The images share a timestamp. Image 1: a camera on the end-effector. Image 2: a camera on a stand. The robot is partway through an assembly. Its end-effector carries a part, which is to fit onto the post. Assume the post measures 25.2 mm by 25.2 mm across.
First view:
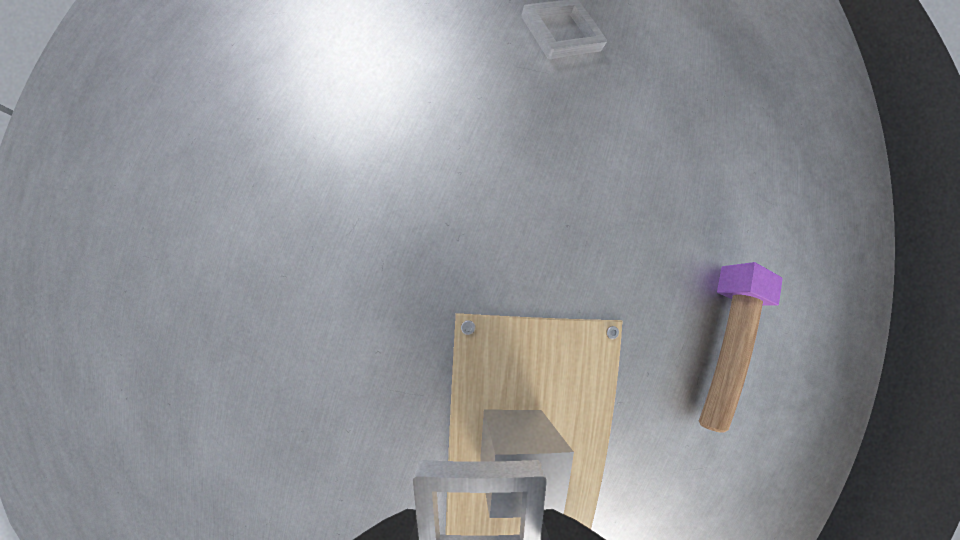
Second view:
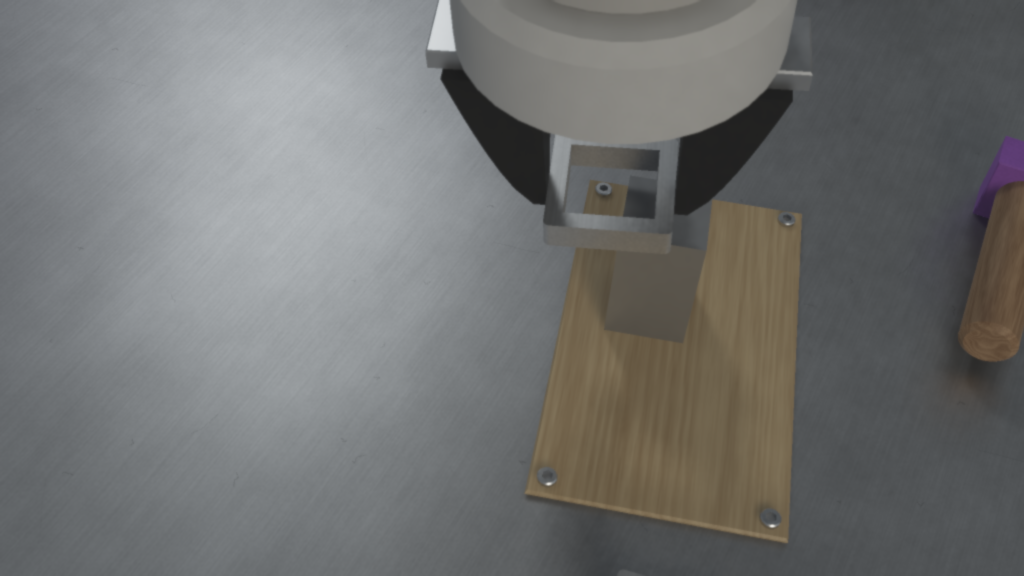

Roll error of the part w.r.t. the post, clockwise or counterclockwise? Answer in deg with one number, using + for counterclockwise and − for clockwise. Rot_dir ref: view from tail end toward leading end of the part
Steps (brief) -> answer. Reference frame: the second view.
Across its leading end, its midline runs from (549, 197) to (672, 206)
Matched to the post, that would run from (550, 194) to (672, 209)
So it's rolled about 4° counterclockwise
Answer: 4

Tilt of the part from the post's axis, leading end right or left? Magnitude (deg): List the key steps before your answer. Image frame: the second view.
Leading end at (610, 201)
10 mm back along its center line: (612, 178)
If it were straight, that would be at (614, 177)
The difference has a component of 2.2 px left
At about 3.55 px/mm, that's 2.2 / 3.55 = 0.6 mm
Its tail end leans asin(0.6 / 10) = 3° that way, so its leading end points right
Answer: right, 3°

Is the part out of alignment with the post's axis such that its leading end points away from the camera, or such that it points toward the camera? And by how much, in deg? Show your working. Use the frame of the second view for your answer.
If it were straight, the part would be seen about 44° from end-on
It's seen about 40° from end-on
Its tail end leans 44 - 40 = 4° toward the camera, so its leading end points away from the camera
Answer: away, 4°

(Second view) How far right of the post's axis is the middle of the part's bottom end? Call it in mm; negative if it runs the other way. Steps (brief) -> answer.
Leading end at (610, 201), post at (667, 212)
Gap along the axis ≈ 5.1 mm
Pushed straight on, it lands at (609, 213)
Its miss has a component of 57.0 px left
Scale that way ≈ 3.43 px/mm
Offset = 57.0 / 3.43 = 16.6 mm
Answer: -16.6

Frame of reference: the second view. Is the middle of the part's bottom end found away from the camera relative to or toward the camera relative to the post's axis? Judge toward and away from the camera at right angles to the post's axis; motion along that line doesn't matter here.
toward
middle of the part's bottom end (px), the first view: (479, 507)
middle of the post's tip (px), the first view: (531, 487)
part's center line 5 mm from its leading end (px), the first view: (479, 517)
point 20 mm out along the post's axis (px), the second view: (677, 163)
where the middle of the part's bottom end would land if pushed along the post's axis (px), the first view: (478, 498)
